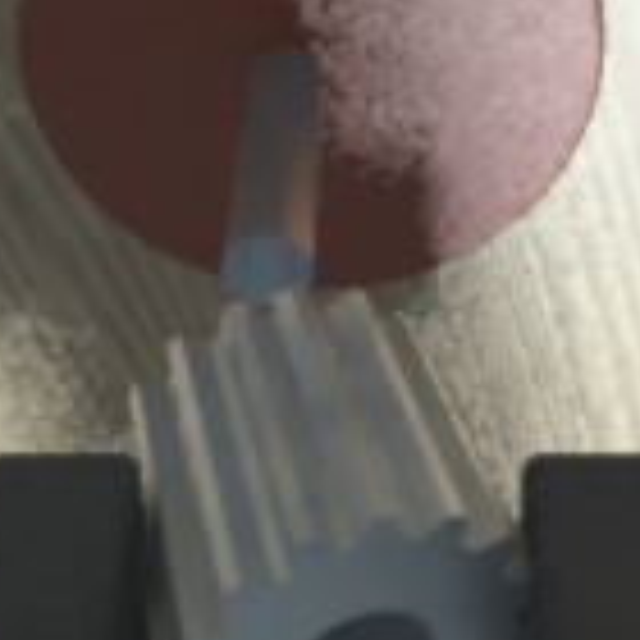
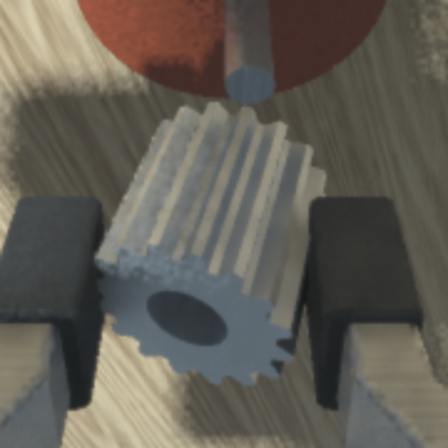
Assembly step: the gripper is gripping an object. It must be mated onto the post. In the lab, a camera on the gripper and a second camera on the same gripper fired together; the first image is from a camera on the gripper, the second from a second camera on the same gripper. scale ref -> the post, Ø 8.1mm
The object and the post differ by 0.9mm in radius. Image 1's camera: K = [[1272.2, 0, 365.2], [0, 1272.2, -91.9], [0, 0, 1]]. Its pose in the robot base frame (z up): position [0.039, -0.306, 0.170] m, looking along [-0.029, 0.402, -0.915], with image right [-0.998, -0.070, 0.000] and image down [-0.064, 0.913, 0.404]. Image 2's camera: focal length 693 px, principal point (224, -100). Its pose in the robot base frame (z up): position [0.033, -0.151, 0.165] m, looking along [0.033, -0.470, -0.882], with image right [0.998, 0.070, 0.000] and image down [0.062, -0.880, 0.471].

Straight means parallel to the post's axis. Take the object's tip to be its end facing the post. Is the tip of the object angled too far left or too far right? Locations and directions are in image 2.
Too far right
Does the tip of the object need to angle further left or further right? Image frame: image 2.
Further left
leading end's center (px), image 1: (282, 421)
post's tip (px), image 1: (267, 271)
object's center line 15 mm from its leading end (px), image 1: (334, 584)
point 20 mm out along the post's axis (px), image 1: (248, 448)
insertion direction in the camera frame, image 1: [0.00, -0.40, 0.91]
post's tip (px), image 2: (250, 85)
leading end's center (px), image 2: (237, 169)
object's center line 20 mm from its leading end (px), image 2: (190, 306)
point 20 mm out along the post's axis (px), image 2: (255, 188)
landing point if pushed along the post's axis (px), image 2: (235, 83)
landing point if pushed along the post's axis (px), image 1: (293, 273)
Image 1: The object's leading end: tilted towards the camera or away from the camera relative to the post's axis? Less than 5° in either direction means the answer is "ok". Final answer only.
ok
